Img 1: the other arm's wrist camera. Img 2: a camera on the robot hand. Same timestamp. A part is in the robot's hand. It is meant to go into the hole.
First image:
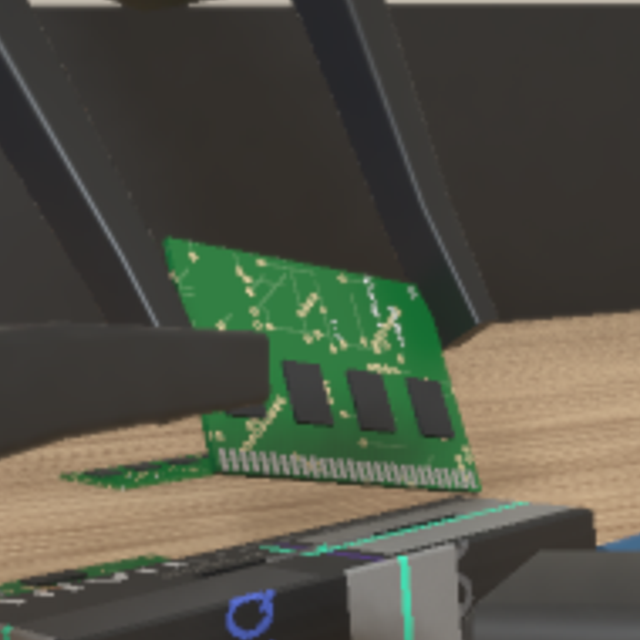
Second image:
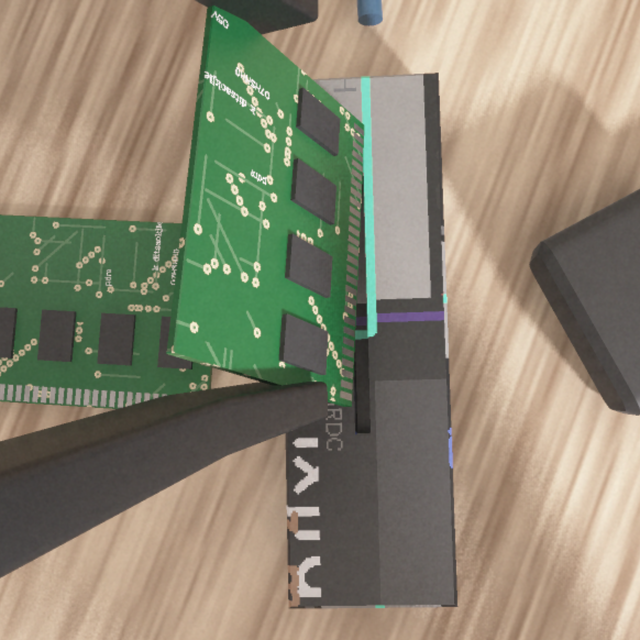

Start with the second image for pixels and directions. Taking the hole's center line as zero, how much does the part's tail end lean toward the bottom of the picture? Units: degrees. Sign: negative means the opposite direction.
-11

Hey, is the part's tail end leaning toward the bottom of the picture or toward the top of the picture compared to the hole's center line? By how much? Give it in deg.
11° up

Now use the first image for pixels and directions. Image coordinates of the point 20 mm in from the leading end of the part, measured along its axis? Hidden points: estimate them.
(330, 379)

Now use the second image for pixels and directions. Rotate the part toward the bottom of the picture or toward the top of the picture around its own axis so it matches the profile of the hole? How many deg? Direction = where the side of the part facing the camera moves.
0°

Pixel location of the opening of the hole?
(359, 289)

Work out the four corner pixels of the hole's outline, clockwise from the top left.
(347, 148), (362, 147), (370, 434), (355, 435)

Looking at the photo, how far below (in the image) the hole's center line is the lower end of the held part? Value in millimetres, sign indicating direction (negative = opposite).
-4.6

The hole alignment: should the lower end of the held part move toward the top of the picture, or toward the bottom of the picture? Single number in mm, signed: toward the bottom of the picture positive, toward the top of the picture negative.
4.6

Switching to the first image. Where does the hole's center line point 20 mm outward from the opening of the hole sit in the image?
(331, 424)

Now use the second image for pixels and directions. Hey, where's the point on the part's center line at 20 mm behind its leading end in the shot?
(291, 220)

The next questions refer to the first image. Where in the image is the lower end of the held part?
(357, 484)

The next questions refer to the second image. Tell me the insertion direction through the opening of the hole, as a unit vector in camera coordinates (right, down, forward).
[0.06, 0.08, 1.00]

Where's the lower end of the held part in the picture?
(355, 259)

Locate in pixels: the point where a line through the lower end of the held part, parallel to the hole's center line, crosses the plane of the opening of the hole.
(359, 266)

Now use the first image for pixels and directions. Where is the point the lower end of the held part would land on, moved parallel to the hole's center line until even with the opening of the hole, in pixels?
(360, 538)

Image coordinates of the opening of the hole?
(339, 543)

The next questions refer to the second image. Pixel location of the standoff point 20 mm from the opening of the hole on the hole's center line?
(350, 274)

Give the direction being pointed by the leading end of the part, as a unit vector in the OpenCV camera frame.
[0.53, 0.25, 0.81]

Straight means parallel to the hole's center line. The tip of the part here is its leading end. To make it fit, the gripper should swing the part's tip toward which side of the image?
Left

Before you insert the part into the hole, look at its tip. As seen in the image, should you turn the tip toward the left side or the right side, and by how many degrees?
The left side, 29 degrees

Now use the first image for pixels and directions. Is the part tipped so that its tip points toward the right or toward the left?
Its tip points toward the right.

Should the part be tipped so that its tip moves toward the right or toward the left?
Its tip should move toward the left.
